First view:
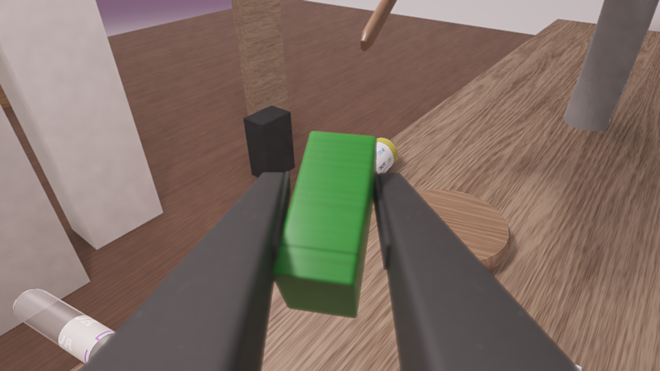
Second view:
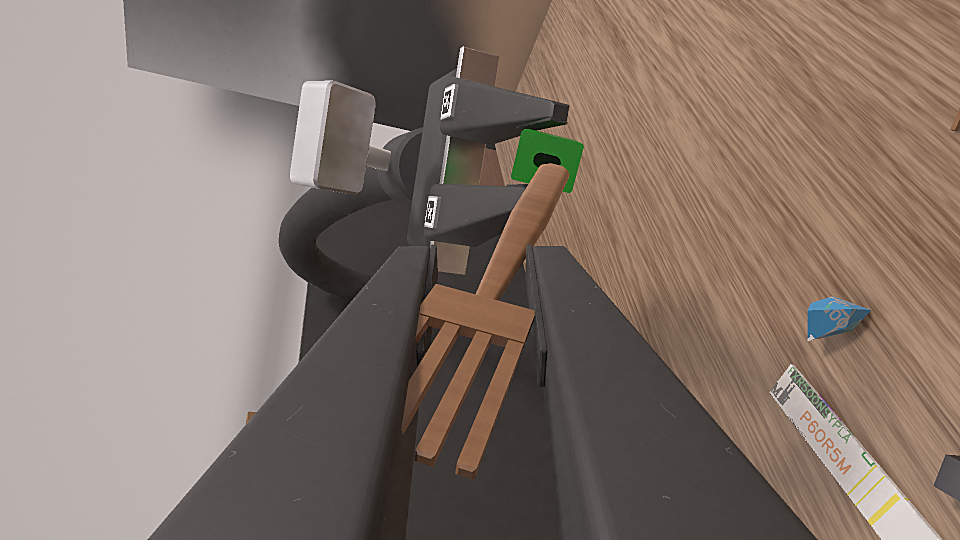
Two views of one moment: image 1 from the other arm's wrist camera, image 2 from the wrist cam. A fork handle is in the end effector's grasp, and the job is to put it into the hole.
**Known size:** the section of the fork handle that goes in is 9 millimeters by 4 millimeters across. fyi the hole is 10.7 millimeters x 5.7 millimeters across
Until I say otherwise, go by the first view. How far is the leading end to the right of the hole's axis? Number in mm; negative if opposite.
-1.7
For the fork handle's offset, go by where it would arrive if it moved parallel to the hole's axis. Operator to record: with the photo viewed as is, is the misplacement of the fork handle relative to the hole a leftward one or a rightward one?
Leftward
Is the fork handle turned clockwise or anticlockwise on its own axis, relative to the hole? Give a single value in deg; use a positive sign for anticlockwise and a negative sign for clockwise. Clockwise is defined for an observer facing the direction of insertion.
1.9
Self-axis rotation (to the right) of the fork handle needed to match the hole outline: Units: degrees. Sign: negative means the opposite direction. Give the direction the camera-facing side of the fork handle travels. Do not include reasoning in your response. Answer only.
-1.9
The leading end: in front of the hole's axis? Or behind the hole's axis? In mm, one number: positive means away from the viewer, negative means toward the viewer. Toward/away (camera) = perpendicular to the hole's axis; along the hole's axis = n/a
2.0
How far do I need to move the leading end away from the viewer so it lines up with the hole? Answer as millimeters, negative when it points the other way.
-2.0
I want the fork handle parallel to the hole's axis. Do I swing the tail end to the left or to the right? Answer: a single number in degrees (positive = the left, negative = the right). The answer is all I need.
13.8
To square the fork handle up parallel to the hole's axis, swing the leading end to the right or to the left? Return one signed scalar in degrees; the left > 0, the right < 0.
-13.8
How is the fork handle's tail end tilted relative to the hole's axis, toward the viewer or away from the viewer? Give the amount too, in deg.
9.8 degrees toward
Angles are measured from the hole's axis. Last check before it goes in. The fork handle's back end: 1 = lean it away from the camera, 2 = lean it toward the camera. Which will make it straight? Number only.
1
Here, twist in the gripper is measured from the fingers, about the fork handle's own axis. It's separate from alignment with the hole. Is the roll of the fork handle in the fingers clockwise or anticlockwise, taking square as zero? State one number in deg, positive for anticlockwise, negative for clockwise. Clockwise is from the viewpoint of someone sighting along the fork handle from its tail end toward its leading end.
-8.4
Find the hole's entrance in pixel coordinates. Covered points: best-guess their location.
(344, 160)
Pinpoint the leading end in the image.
(363, 45)
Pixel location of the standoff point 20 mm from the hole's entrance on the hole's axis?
(354, 113)
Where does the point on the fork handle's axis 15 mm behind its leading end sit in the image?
(378, 20)
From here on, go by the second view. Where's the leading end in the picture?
(556, 168)
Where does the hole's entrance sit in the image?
(547, 161)
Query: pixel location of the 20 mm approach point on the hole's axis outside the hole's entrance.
(547, 165)
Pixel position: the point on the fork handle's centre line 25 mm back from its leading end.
(539, 198)
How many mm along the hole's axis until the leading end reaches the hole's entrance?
57.9 mm
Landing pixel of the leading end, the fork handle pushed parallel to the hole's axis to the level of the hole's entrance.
(552, 157)
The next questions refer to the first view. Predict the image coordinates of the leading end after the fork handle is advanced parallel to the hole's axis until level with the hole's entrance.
(338, 163)
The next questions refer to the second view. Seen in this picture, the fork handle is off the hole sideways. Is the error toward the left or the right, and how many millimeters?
Toward the right, 2.1 mm
